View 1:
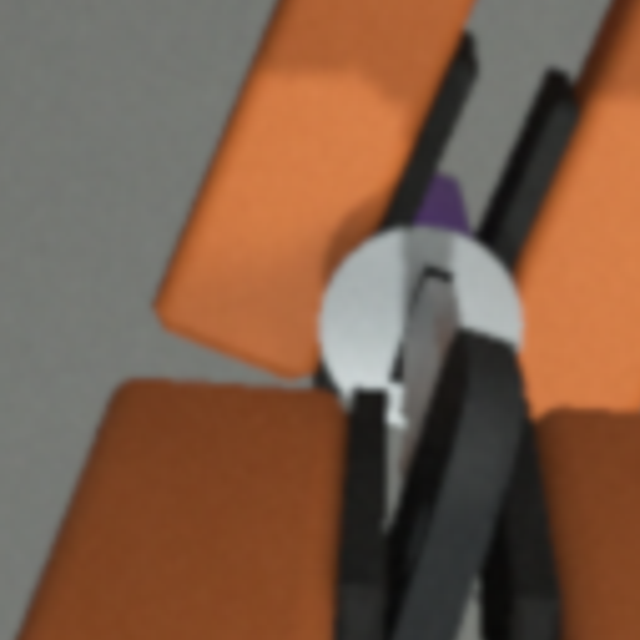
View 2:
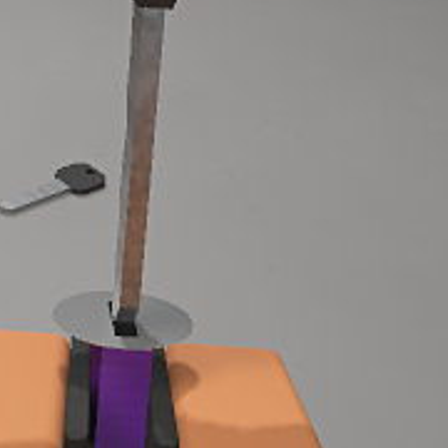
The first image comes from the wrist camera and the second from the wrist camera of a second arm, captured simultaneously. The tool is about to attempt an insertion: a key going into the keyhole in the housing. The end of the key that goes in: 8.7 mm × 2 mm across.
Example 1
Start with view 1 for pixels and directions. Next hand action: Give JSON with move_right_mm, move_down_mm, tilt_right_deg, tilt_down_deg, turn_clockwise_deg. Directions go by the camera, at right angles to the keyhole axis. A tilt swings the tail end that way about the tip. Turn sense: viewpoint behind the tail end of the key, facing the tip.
{"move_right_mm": 0.0, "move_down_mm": 0.0, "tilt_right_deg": 0, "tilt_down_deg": 0, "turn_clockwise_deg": 0}
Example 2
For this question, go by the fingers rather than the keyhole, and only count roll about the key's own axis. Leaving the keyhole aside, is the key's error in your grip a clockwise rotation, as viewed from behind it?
Yes
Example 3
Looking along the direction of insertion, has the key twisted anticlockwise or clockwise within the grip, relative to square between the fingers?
clockwise
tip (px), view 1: [421, 328]
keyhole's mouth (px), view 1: [421, 327]
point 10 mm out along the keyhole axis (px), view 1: [425, 362]
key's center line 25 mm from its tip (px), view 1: [432, 423]
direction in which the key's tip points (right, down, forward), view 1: [0.01, -0.06, 1.00]
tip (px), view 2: [122, 317]
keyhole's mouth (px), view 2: [122, 318]
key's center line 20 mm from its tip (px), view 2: [138, 132]
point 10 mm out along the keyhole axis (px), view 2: [130, 228]
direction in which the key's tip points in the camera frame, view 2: [-0.06, 0.97, 0.23]
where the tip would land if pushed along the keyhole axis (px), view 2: [122, 318]
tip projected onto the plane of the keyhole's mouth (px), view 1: [421, 327]
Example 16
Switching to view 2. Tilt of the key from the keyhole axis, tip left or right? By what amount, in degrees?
0 deg
